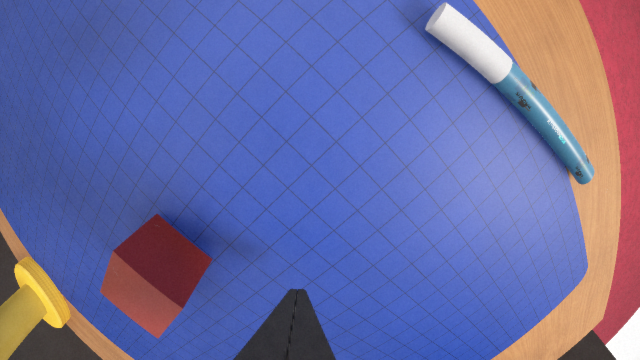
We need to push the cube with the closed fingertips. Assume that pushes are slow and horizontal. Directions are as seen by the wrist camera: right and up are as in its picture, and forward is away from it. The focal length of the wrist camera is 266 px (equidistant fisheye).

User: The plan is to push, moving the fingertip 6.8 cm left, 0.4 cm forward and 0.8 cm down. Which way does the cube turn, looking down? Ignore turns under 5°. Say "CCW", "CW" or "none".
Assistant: none
